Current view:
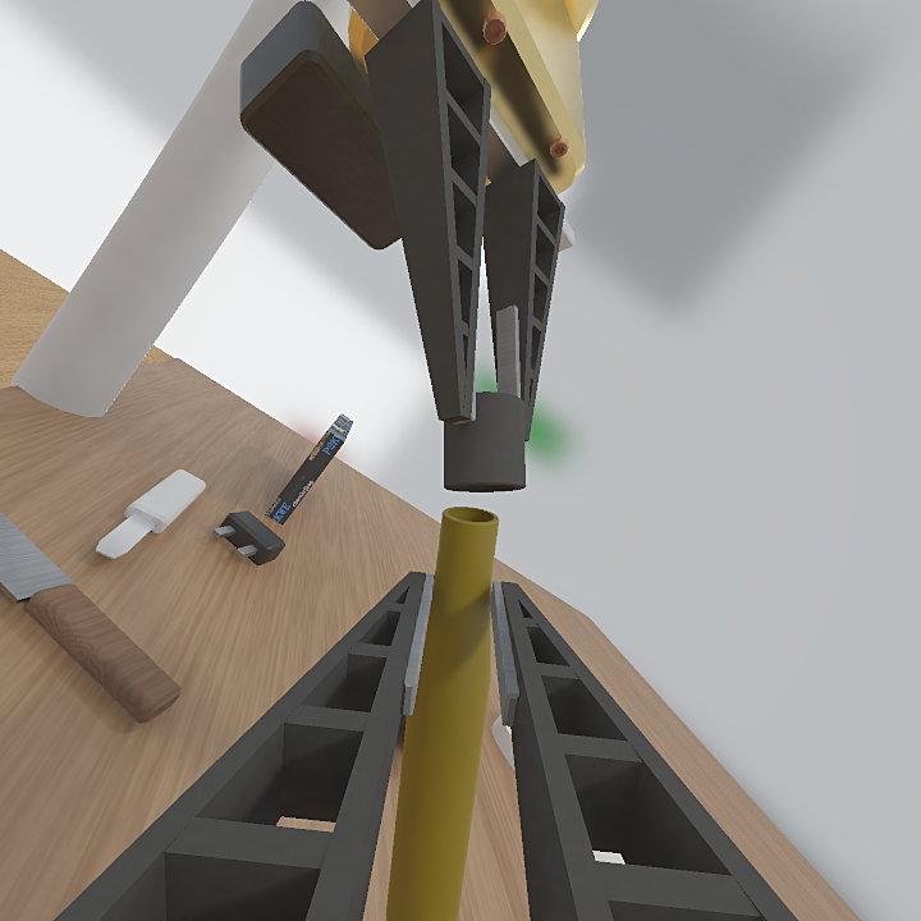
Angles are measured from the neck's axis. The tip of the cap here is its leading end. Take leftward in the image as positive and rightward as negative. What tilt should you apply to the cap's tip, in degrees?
7.8°

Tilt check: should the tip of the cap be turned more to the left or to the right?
left

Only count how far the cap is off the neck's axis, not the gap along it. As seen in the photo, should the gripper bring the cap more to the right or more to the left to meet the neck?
It should bring it more to the left.

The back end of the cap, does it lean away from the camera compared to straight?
Yes
